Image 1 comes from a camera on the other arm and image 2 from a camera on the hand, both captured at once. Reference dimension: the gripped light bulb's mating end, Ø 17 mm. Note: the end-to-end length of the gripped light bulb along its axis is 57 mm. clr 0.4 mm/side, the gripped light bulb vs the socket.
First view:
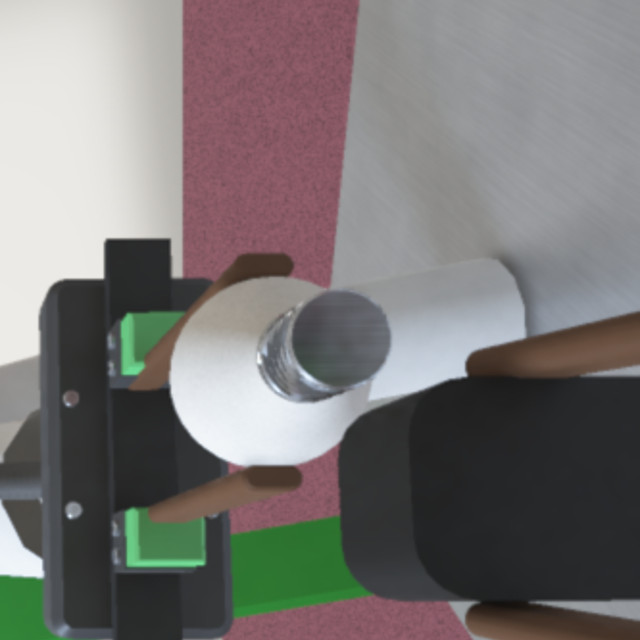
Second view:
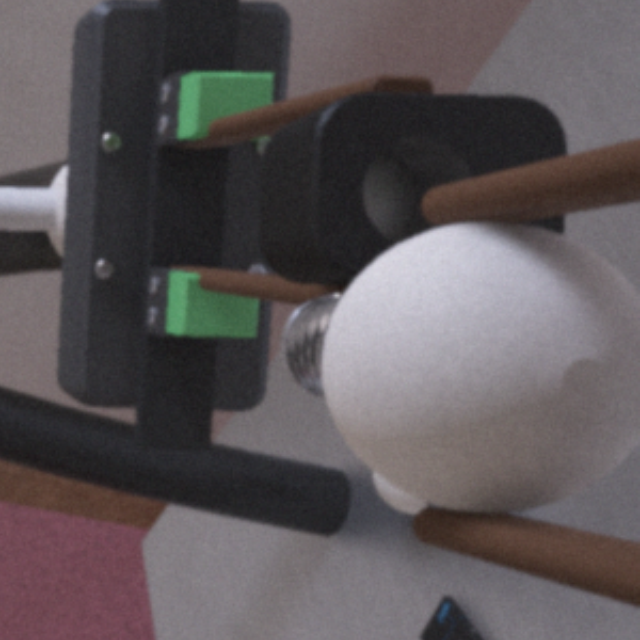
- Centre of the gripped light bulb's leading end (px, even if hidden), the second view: (327, 345)
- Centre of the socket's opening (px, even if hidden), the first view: (445, 496)

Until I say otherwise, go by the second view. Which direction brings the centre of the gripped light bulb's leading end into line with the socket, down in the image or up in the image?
Up

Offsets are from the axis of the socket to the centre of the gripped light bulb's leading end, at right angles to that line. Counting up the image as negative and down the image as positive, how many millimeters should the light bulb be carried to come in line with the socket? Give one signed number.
-23 mm

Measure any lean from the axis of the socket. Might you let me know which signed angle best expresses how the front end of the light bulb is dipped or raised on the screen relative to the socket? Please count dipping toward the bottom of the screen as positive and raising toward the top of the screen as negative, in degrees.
-5°

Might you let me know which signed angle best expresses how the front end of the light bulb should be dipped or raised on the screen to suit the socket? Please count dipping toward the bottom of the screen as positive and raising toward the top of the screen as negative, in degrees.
+5°
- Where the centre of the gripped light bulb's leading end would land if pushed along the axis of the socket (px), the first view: (344, 336)
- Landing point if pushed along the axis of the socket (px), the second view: (324, 345)

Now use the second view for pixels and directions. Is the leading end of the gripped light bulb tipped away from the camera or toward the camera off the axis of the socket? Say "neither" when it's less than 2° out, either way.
Toward
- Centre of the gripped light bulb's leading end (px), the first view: (340, 338)
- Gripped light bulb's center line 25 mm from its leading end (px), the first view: (290, 362)
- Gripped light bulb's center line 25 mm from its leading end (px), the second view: (418, 358)
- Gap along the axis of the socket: 0.1 cm
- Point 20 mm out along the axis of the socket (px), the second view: (489, 173)
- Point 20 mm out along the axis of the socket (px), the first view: (384, 508)
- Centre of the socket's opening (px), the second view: (418, 191)

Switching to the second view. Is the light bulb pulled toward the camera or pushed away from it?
pulled
